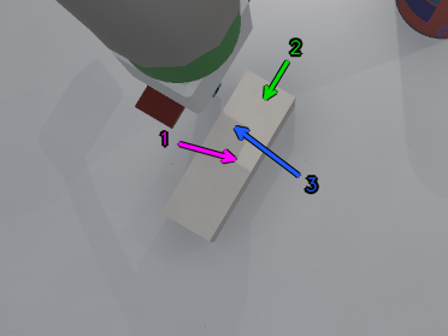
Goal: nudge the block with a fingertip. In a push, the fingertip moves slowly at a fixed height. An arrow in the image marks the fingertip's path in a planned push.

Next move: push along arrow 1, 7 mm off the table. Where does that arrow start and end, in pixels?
From (180, 144) to (233, 158)

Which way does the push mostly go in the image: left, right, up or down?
right

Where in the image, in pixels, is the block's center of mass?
(230, 157)

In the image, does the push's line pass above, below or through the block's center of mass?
Through it

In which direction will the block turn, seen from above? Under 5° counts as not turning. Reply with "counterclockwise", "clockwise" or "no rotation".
no rotation
